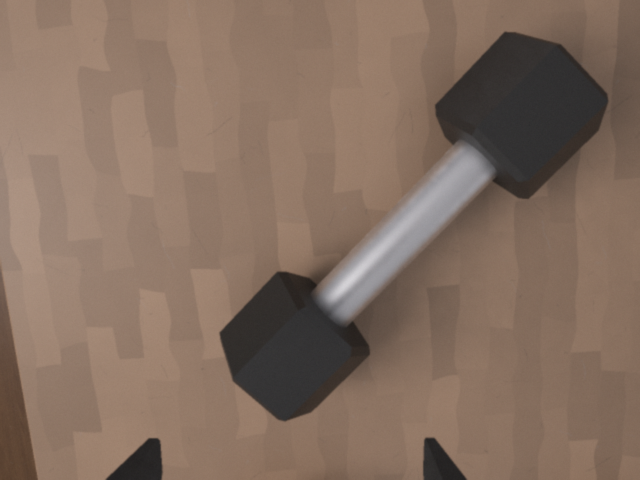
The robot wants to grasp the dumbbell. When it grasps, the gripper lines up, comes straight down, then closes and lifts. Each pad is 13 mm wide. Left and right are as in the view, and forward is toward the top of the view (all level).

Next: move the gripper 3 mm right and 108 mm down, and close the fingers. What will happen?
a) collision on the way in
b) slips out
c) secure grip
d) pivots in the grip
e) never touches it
a

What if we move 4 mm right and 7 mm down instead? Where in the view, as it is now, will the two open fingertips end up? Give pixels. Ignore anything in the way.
(183, 441) and (432, 441)

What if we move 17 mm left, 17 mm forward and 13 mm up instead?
(78, 426) and (370, 425)

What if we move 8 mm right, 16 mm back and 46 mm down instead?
(223, 420) and (420, 420)
